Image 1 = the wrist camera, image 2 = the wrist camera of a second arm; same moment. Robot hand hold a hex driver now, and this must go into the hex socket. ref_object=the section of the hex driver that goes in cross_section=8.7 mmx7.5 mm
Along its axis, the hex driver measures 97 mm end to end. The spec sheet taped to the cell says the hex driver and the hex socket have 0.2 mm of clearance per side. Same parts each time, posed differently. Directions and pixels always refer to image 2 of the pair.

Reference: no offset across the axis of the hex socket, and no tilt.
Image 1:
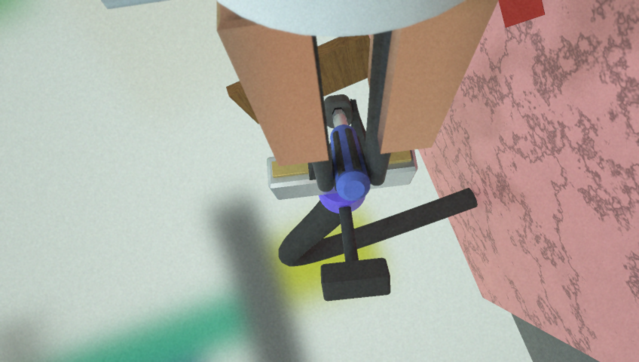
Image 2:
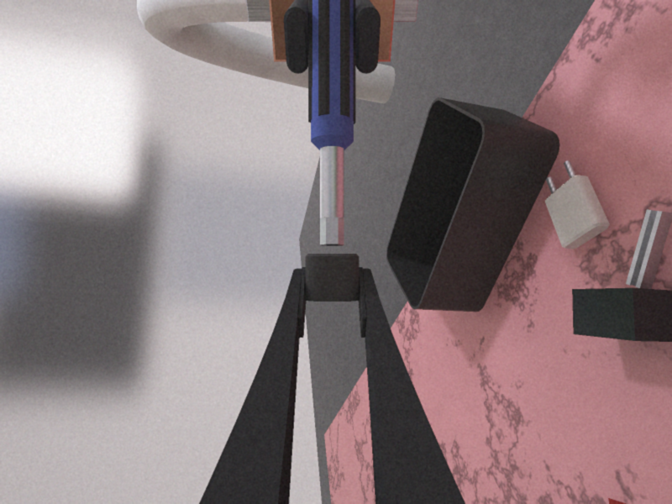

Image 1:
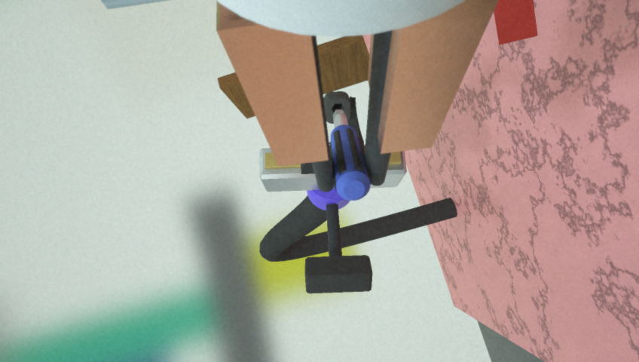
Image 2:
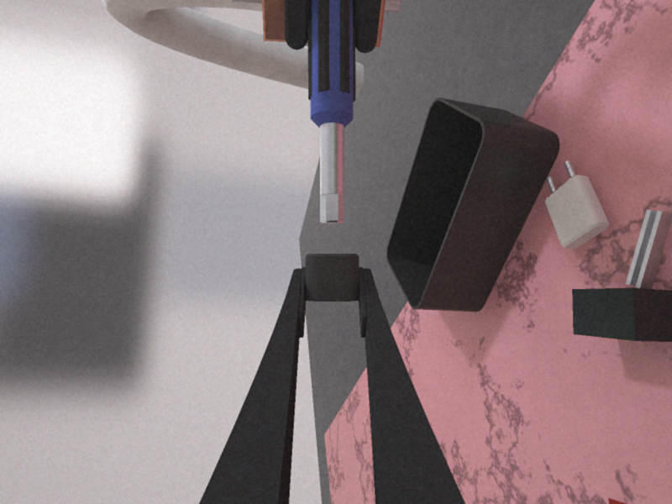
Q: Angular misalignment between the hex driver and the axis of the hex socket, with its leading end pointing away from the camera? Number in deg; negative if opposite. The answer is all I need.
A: 0
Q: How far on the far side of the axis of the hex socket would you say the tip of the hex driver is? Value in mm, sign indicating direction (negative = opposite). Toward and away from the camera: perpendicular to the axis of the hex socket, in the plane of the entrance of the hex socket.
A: -0.1
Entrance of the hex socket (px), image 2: [332, 254]
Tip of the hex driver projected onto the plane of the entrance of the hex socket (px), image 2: [332, 254]

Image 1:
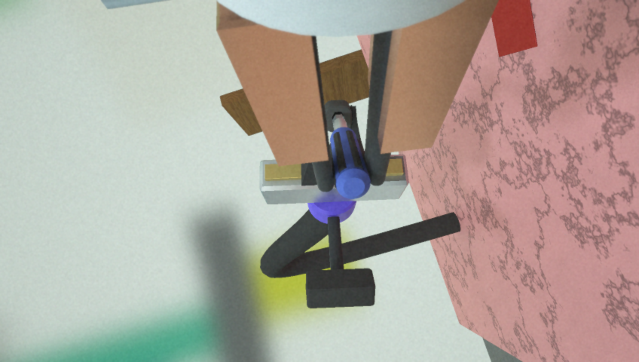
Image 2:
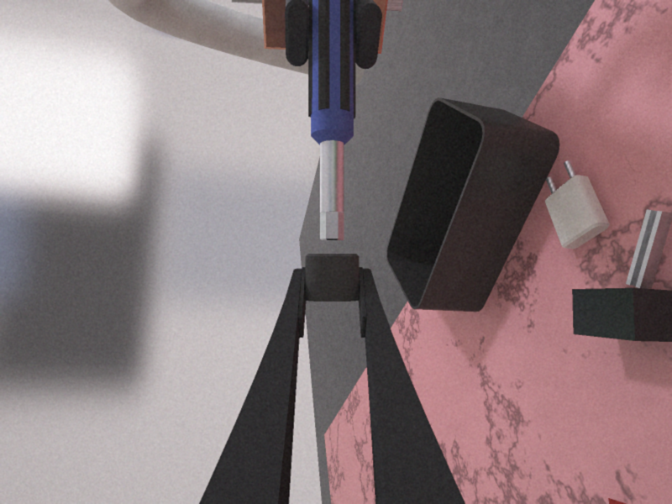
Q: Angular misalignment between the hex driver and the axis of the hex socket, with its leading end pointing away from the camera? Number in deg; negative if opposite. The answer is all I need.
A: 0
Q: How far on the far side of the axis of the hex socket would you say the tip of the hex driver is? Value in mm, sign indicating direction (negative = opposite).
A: -0.1
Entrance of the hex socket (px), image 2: [332, 254]
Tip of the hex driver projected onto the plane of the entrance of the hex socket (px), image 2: [332, 254]

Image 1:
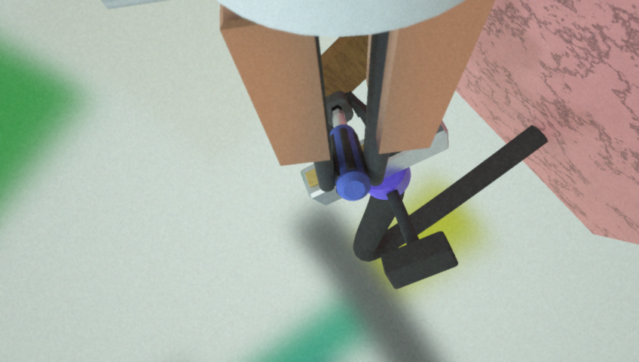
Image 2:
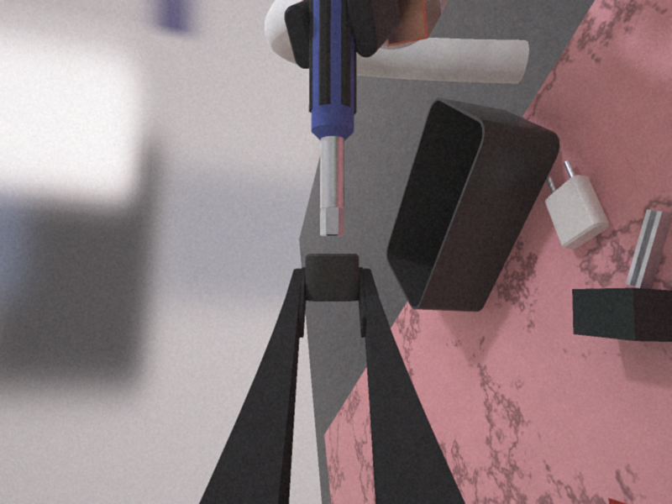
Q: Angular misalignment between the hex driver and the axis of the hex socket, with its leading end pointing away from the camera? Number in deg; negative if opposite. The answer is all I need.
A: 0
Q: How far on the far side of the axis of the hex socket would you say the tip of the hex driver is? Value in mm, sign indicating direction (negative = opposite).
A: -0.1
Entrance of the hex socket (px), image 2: [332, 254]
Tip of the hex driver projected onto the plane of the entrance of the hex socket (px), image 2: [332, 254]

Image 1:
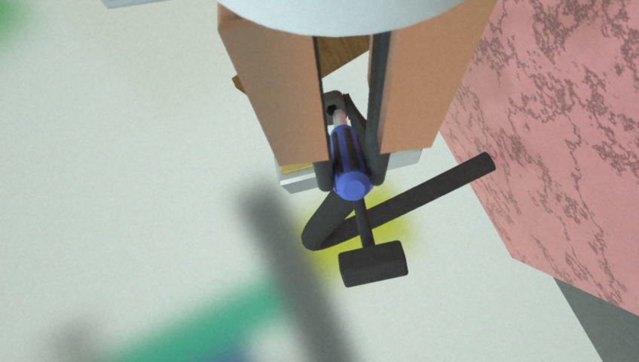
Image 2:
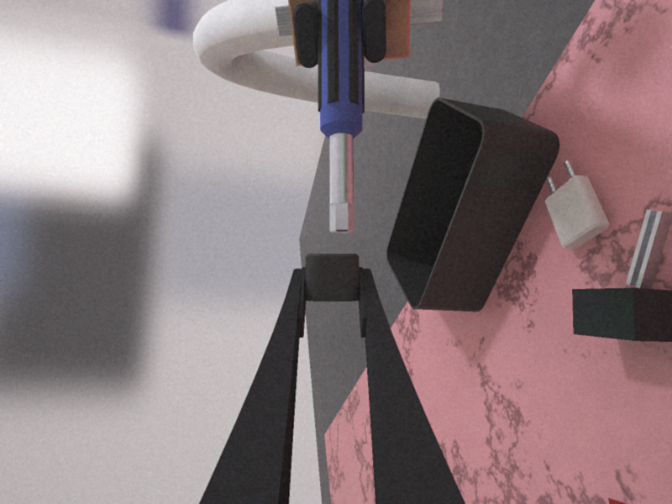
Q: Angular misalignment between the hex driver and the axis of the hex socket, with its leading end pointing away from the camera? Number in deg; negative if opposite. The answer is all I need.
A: -3
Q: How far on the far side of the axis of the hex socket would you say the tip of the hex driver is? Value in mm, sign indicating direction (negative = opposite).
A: -0.8
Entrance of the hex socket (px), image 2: [332, 254]
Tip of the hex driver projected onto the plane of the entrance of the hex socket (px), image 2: [341, 254]

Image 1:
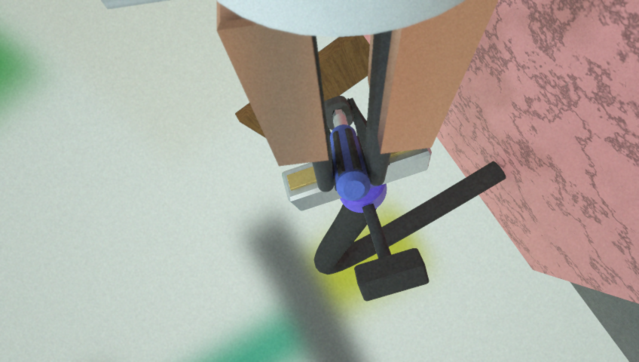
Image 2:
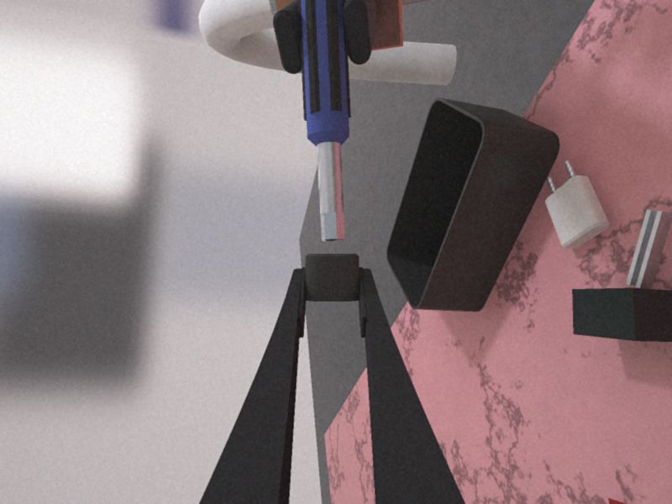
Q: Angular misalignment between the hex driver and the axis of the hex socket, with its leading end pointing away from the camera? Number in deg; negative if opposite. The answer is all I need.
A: +1
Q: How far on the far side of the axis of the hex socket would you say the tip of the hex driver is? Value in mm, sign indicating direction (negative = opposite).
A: +1.7
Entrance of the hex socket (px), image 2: [332, 254]
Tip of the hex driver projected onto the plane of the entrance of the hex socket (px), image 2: [333, 254]
